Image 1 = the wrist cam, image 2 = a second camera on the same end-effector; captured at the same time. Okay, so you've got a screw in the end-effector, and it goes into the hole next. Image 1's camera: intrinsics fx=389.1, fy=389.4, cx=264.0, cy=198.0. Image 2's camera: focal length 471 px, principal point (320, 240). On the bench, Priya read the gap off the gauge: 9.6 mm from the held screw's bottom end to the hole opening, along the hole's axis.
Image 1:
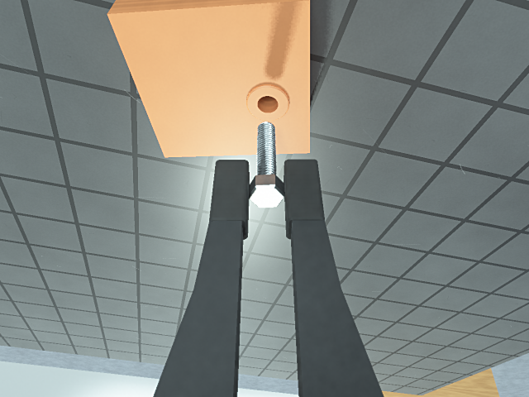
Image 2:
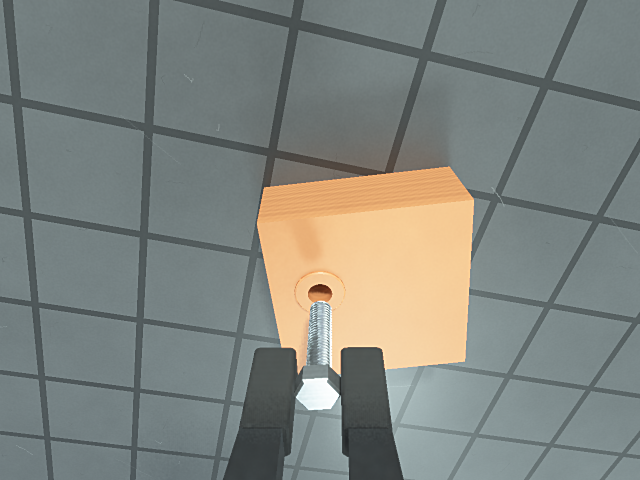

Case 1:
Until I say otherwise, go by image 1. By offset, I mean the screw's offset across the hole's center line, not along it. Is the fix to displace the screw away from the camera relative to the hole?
No

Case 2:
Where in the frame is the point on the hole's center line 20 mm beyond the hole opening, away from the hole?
(264, 145)

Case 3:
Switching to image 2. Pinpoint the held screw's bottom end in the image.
(320, 308)

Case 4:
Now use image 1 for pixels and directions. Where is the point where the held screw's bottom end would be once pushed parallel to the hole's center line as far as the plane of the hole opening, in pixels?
(267, 109)

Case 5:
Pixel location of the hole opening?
(267, 104)

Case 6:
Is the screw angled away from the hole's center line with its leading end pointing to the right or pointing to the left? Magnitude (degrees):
3° left

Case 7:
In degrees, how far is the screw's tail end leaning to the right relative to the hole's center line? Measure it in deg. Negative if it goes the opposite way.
3

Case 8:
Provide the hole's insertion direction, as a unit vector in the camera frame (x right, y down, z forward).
[0.05, -0.78, 0.63]

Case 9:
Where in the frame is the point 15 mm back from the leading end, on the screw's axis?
(266, 160)

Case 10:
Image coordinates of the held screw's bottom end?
(266, 128)

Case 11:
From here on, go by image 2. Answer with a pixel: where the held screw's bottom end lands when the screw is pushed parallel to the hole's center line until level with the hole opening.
(320, 288)

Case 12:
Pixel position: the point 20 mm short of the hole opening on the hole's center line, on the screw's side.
(321, 341)

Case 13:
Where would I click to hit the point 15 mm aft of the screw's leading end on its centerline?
(319, 348)

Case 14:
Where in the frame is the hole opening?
(320, 294)

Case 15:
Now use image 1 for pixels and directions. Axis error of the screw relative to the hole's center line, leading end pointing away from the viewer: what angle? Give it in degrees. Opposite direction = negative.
1
